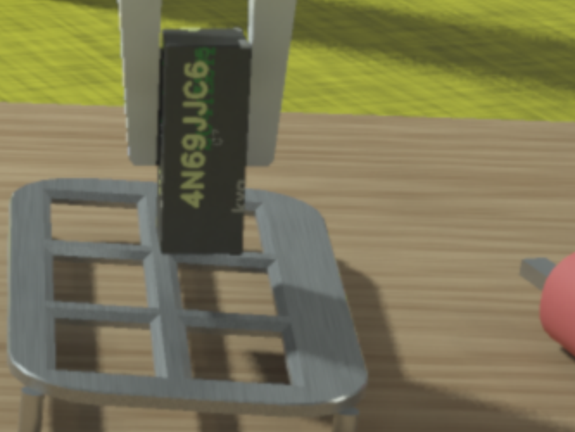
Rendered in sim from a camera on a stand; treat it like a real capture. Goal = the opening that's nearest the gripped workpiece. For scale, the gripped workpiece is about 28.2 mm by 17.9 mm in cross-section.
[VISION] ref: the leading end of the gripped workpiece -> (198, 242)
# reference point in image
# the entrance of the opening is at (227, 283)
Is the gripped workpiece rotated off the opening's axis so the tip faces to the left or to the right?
right
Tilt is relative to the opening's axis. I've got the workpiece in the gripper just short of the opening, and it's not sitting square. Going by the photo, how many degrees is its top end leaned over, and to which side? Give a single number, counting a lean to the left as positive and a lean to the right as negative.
4°
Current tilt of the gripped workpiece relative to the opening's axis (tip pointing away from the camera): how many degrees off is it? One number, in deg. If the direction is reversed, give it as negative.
-9
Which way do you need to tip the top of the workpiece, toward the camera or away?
toward
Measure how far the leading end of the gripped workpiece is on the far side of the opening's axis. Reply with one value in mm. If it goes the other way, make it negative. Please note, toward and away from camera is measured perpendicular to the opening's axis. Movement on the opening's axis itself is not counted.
-3.8
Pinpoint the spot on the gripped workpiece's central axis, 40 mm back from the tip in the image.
(204, 62)
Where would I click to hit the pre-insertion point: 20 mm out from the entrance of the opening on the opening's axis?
(236, 199)
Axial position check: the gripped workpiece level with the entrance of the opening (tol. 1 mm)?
no
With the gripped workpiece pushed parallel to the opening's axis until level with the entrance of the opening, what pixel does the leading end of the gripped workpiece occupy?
(193, 286)
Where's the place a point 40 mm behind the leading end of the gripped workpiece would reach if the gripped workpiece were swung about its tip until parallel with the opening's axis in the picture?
(217, 68)
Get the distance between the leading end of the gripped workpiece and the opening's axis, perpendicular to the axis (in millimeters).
8.3 mm
